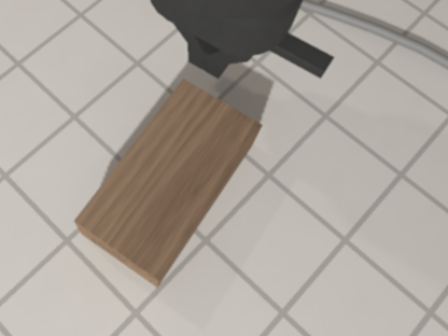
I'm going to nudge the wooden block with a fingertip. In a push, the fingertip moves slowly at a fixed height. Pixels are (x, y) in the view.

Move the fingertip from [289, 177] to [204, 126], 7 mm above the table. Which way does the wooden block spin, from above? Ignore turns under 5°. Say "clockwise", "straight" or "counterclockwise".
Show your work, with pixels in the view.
In the view, it goes mostly left.
The center of mass is at [170, 180].
The push's line passes above the center of mass.
Pushing left, above the center of mass, turns it counterclockwise.
Answer: counterclockwise
